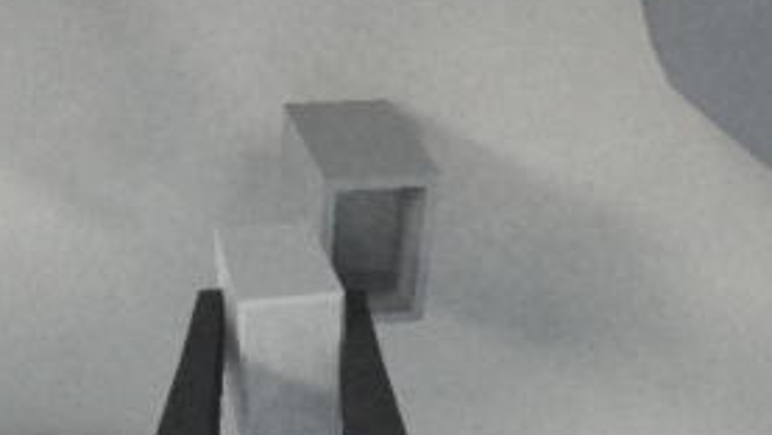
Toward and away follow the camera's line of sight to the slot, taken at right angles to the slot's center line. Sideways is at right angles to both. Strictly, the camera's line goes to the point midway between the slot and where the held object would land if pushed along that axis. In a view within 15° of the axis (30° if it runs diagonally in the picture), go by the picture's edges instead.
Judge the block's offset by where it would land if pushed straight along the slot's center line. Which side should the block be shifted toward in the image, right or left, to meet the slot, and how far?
Right, 14.8 mm
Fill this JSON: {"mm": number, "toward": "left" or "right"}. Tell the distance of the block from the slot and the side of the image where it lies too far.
{"mm": 14.8, "toward": "left"}
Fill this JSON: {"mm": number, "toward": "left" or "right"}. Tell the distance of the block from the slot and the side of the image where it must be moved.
{"mm": 14.8, "toward": "right"}
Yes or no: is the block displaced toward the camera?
Yes
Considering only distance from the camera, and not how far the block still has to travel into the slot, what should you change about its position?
Move it farther from the camera
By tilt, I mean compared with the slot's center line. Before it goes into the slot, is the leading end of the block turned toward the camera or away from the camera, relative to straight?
away
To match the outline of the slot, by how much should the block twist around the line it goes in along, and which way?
Clockwise, 2°.
